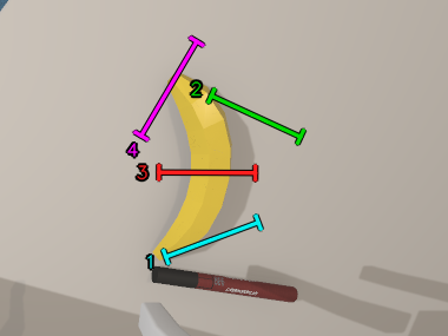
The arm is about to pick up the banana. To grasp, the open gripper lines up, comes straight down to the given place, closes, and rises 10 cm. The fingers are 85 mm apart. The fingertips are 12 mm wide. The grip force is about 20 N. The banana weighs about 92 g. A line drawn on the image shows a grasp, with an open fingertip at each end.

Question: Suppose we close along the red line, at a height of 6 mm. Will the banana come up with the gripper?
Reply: Yes.
